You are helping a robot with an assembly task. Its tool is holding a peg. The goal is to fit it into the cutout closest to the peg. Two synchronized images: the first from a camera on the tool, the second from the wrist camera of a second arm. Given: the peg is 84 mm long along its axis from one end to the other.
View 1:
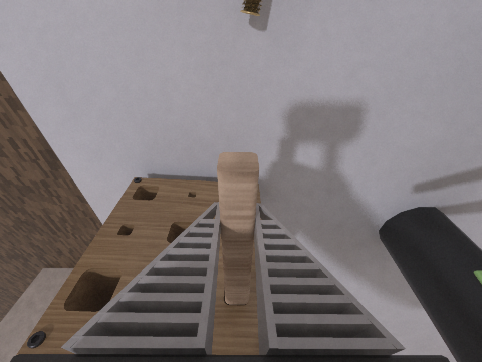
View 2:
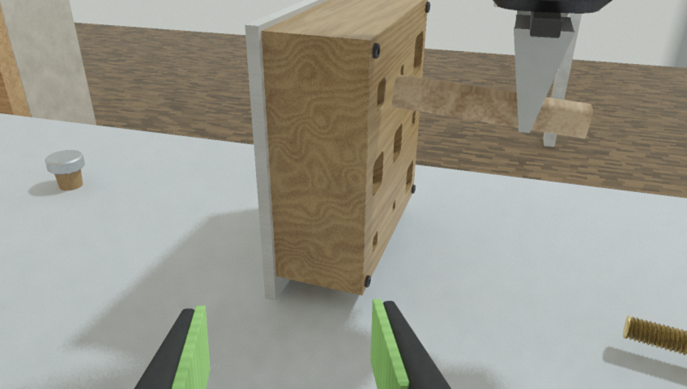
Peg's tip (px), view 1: (237, 292)
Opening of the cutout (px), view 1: (236, 291)
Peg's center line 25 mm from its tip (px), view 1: (237, 266)
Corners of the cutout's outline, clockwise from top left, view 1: (225, 279), (247, 280), (248, 304), (224, 304)
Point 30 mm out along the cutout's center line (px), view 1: (239, 266)
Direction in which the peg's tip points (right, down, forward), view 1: [-0.02, 0.82, 0.58]
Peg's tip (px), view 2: (395, 90)
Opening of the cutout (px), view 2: (381, 94)
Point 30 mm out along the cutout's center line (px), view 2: (446, 102)
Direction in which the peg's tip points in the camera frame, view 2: [-0.96, -0.19, 0.20]
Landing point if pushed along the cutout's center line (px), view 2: (381, 89)
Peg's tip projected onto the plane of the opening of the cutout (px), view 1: (236, 296)
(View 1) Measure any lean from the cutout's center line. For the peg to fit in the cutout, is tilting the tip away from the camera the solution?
Yes
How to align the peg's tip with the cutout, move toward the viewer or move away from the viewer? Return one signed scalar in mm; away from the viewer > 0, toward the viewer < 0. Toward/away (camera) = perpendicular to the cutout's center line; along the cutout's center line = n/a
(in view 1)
3
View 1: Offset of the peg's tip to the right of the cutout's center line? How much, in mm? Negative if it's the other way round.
0
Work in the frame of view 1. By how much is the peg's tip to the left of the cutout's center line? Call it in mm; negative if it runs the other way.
0
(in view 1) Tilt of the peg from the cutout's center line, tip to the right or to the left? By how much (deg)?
Right, 4°
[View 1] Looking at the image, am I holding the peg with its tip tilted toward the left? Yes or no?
No
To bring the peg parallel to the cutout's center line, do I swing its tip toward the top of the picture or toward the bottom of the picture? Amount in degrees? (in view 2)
Down, 3°
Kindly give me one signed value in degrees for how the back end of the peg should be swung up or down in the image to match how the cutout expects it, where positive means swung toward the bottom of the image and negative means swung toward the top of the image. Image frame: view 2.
-3°
